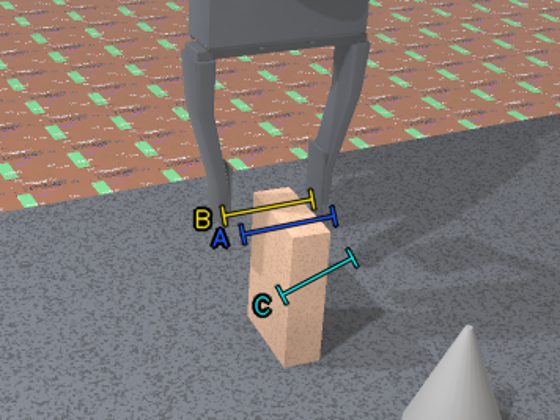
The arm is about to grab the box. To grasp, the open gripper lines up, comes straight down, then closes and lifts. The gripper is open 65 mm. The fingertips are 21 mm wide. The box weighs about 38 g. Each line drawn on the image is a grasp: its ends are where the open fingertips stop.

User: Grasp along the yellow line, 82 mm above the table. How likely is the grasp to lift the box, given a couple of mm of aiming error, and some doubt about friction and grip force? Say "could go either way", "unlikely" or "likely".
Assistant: likely
